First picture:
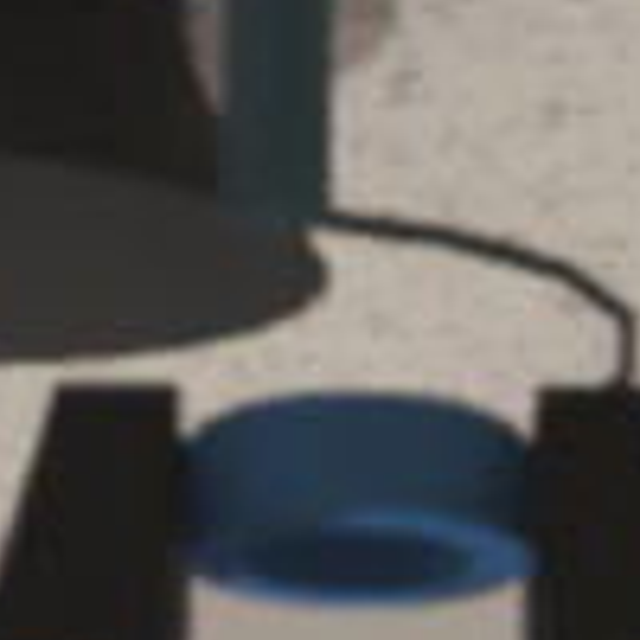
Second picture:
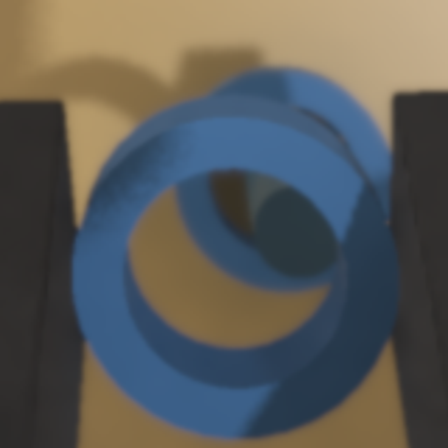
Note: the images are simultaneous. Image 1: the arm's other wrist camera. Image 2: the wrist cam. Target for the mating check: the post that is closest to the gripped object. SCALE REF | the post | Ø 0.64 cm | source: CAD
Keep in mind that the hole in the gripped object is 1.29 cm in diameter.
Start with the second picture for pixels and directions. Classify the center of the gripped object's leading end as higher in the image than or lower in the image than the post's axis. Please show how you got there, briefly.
Leading end at [232, 244], post at [299, 232]
Gap along the axis ≈ 12.3 mm
Pushed straight on, it lands at [231, 214]
Its miss has a component of 16.6 px toward the top of the picture
Scale that way ≈ 14.72 px/mm
Offset = 16.6 / 14.72 = 1.1 mm
Final answer: higher
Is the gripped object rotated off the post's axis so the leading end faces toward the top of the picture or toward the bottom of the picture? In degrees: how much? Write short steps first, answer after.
Leading end at [232, 244]
10 mm back along its center line: [235, 298]
If it were straight, that would be at [234, 274]
The difference has a component of 23.9 px toward the bottom of the picture
At about 18.38 px/mm, that's 23.9 / 18.38 = 1.3 mm
Its tail end leans asin(1.3 / 10) = 7° that way, so its leading end points toward the top of the picture
Final answer: up, 7°
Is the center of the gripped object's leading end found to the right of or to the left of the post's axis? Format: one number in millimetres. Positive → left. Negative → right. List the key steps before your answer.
Leading end at [232, 244], post at [299, 232]
Gap along the axis ≈ 12.3 mm
Pushed straight on, it lands at [231, 214]
Its miss has a component of 67.8 px left
Scale that way ≈ 14.53 px/mm
Offset = 67.8 / 14.53 = 4.7 mm
Final answer: 4.7
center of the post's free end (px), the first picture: [275, 221]
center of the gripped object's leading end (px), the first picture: [357, 444]
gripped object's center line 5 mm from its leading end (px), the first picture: [357, 533]
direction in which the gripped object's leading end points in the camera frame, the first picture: [0.01, -0.92, 0.40]
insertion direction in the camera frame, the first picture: [0.01, -0.96, 0.28]
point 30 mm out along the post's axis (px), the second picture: [328, 327]
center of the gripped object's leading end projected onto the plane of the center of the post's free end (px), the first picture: [358, 227]
